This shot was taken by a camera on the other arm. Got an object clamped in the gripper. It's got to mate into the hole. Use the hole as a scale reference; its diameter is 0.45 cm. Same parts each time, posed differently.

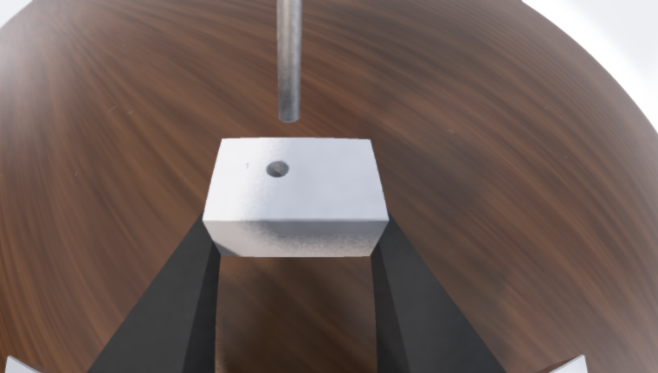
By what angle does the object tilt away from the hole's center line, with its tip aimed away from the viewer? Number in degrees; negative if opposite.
-14.0
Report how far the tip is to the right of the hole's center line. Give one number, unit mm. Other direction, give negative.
+2.7
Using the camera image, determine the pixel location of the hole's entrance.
(277, 168)

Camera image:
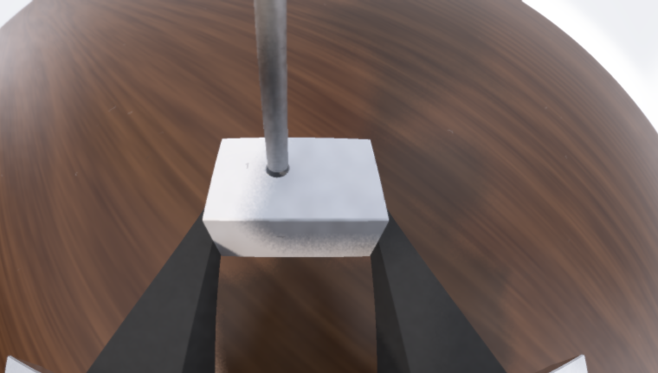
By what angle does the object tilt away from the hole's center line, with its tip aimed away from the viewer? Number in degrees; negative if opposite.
-0.1
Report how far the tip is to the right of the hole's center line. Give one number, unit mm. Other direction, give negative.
+0.1
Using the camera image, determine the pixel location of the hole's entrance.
(277, 168)
